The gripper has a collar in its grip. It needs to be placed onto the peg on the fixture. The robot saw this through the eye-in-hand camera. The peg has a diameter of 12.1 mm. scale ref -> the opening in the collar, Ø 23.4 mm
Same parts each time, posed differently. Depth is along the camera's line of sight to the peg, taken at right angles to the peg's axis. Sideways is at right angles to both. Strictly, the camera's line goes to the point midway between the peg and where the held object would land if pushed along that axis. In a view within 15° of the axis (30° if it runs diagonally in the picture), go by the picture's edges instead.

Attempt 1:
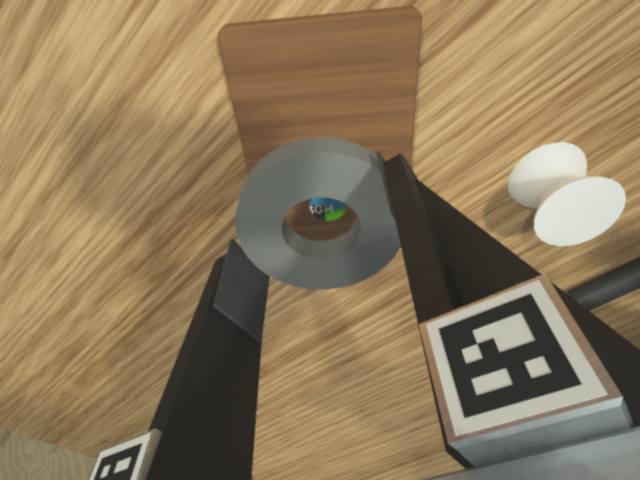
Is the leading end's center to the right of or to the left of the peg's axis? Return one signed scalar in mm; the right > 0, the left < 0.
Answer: -2.3

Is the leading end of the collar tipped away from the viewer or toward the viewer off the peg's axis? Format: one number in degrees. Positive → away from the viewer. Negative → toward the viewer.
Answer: 0.0

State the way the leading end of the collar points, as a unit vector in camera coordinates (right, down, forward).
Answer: [0.00, -0.64, 0.77]

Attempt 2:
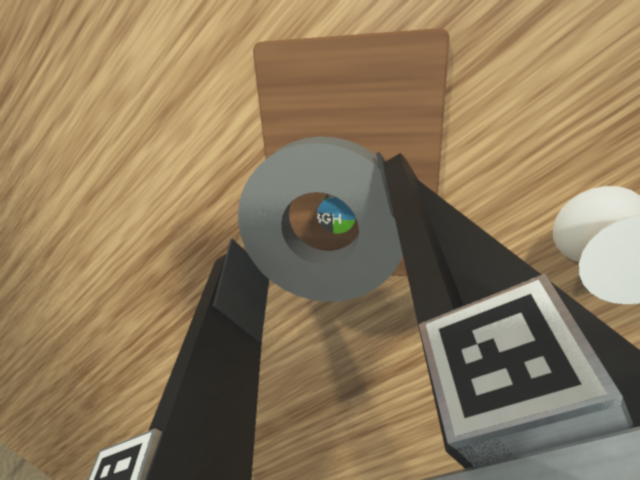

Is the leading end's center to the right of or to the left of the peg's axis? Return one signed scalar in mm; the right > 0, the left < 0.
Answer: -2.8

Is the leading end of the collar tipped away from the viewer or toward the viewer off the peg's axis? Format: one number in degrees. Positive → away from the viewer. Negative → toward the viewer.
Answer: -0.1

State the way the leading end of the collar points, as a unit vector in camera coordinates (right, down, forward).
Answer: [0.20, -0.44, 0.88]

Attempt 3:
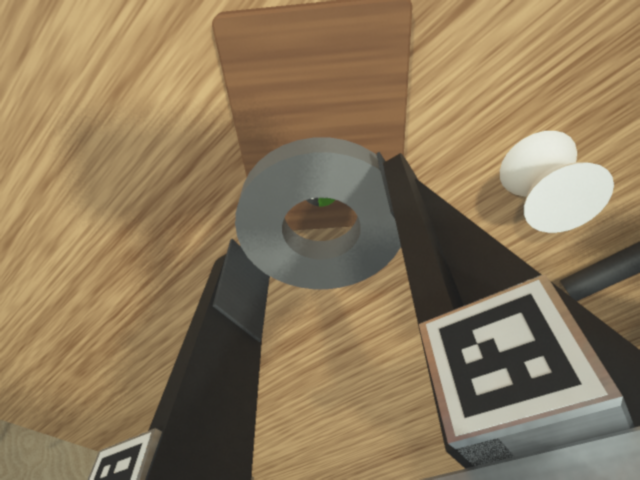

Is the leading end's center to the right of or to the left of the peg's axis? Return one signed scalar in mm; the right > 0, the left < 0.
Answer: 0.0

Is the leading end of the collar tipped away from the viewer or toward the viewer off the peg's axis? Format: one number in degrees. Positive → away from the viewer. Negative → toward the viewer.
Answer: 0.0

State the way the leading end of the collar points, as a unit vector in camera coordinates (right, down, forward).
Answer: [0.00, -0.64, 0.77]
